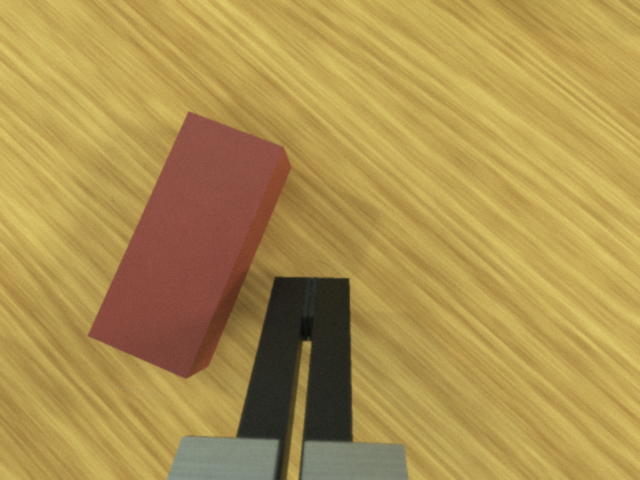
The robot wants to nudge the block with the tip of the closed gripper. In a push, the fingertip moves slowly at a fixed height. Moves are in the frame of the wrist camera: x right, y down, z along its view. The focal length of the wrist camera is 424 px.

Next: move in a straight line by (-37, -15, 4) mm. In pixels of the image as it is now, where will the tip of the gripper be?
(215, 247)

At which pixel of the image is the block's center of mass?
(198, 243)

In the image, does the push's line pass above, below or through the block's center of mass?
Through it

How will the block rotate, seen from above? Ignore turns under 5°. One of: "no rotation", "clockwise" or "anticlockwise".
no rotation
